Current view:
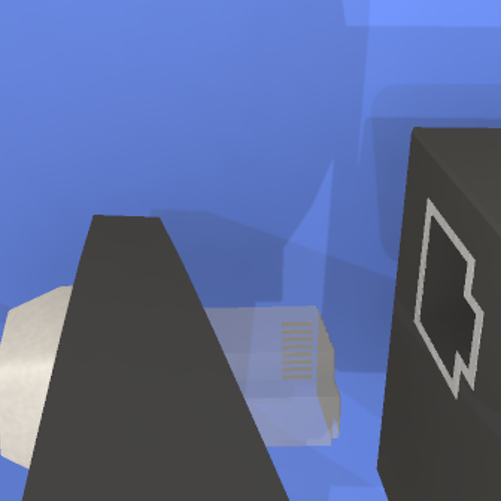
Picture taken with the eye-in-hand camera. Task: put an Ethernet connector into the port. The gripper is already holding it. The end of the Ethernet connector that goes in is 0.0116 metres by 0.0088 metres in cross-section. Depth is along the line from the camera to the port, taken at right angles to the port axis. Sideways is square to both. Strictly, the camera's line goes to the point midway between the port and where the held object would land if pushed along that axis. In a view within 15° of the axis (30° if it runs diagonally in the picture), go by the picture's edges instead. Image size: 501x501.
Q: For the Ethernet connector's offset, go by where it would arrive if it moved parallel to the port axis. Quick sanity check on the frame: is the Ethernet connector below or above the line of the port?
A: Below

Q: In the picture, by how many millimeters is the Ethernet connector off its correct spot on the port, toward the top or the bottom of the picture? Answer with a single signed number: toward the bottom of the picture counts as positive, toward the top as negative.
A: +7.2 mm

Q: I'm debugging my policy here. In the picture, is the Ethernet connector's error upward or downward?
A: Downward

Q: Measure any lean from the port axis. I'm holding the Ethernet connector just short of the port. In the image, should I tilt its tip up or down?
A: Down

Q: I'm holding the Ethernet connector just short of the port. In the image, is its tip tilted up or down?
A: Up

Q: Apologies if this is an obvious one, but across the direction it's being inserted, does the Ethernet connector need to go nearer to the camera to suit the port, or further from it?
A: nearer

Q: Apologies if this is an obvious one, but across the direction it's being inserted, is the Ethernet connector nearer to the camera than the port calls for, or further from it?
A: further
